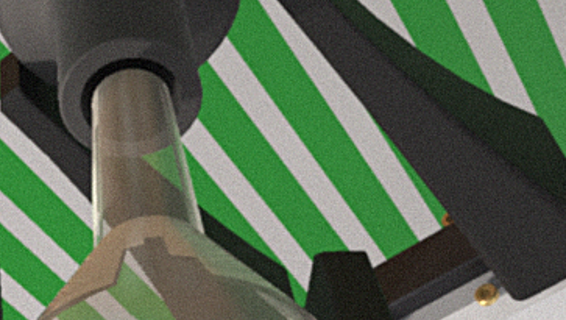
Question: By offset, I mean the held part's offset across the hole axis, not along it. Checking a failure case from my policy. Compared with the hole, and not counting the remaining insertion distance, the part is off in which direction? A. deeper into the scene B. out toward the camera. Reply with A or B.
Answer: B

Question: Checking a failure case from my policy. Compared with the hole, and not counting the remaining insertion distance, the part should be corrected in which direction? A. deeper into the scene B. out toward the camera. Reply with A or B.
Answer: A
